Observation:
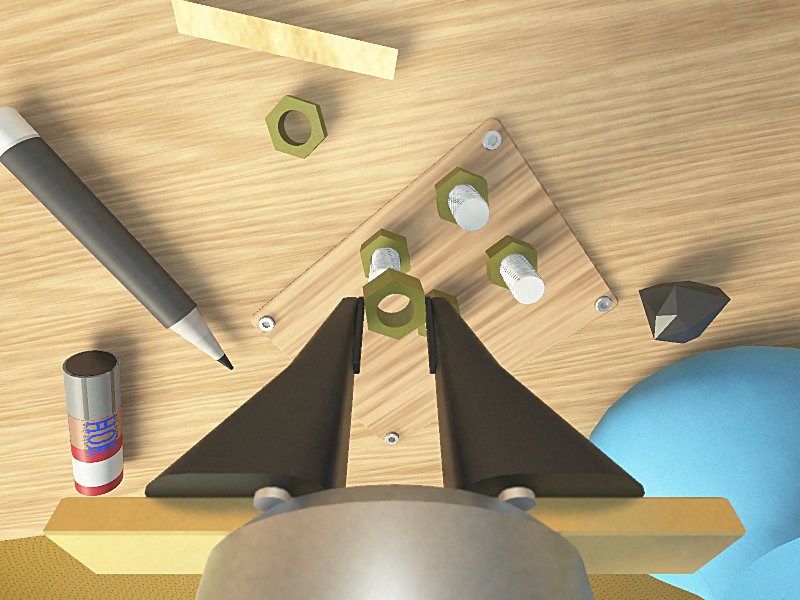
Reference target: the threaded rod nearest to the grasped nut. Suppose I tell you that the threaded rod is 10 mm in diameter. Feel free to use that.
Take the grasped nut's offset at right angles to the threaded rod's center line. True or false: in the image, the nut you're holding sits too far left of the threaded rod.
False
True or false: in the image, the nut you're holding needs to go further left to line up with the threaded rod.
True
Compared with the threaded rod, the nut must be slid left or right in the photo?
Left
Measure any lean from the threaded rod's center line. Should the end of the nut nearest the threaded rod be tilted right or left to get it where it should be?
right
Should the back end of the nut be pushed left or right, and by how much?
Left, 6°
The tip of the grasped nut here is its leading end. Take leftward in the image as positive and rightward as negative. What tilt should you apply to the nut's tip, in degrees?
-6°
